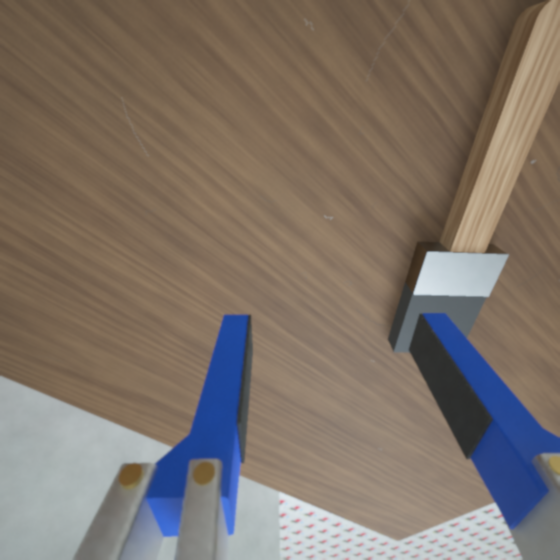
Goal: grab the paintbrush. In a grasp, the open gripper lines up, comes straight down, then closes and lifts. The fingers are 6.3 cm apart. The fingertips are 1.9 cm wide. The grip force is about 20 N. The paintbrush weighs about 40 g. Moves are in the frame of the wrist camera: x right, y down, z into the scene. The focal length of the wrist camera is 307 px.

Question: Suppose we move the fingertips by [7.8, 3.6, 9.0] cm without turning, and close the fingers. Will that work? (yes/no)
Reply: no

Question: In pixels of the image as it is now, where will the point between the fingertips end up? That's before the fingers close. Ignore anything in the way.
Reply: [424, 362]

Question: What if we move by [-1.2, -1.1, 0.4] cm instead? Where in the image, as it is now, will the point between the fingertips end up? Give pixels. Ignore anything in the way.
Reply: [301, 304]

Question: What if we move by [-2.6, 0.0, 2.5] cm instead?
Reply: [268, 323]

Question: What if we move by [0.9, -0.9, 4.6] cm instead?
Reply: [335, 302]

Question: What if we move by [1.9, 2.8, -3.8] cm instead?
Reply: [429, 463]
